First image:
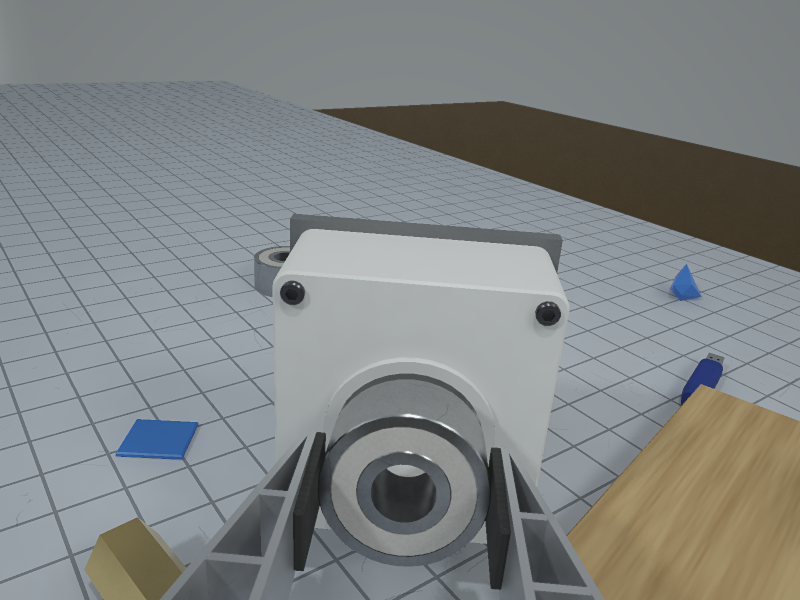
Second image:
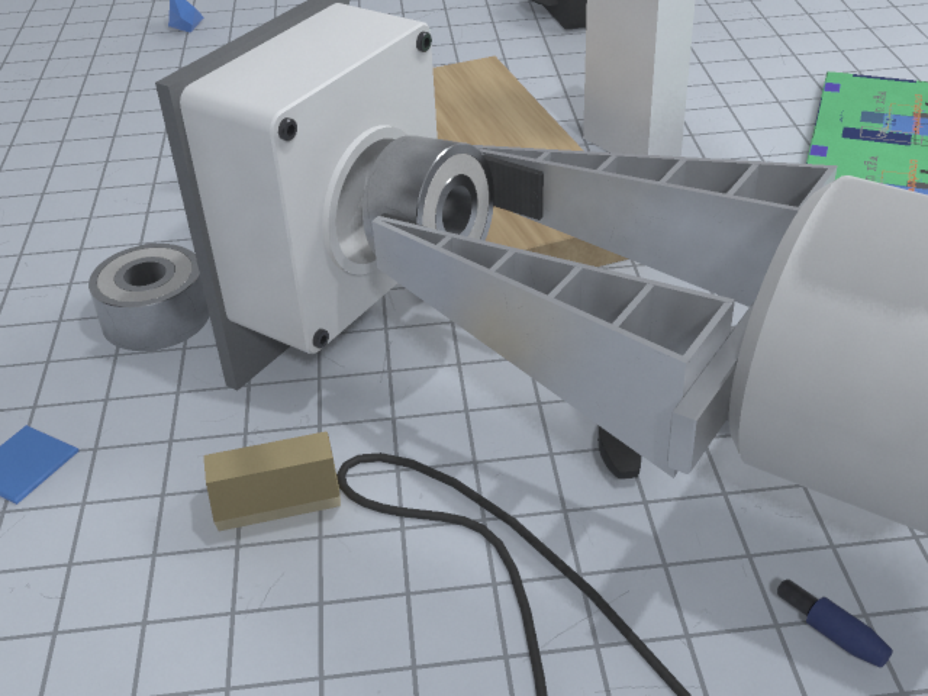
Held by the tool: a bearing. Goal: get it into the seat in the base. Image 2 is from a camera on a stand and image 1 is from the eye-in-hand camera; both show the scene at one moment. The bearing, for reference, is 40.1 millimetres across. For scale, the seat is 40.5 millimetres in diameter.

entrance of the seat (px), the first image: [408, 437]
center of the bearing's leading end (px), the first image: [407, 451]
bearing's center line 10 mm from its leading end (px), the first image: [405, 471]
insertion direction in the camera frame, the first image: [0.06, -0.41, 0.91]
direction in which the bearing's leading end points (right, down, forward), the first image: [0.06, -0.29, 0.96]
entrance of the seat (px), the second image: [376, 202]
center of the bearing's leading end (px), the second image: [404, 201]
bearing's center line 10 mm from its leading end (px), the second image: [430, 206]
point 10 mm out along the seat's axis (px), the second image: [402, 210]
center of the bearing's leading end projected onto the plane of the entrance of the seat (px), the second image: [375, 191]
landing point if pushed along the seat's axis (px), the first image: [409, 426]

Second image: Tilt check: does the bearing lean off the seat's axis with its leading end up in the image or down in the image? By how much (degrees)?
6° down

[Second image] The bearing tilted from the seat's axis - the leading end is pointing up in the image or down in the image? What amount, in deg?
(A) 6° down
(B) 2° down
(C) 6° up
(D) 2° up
A

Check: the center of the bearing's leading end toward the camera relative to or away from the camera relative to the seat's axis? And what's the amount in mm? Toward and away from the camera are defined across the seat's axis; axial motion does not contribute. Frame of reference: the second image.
2.2 mm toward

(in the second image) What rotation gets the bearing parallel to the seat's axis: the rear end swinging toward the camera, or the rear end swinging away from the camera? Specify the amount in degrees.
5° away

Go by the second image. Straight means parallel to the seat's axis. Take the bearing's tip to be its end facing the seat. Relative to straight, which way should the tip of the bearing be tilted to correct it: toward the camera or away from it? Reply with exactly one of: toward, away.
toward

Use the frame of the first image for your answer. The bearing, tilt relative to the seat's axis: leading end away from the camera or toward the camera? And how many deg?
7° away
